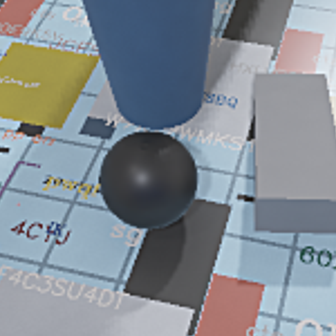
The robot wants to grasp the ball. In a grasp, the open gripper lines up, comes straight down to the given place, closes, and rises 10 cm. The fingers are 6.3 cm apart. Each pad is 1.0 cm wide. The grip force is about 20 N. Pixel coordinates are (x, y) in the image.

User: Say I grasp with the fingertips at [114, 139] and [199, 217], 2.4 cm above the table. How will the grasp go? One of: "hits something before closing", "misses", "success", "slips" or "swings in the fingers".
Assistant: success
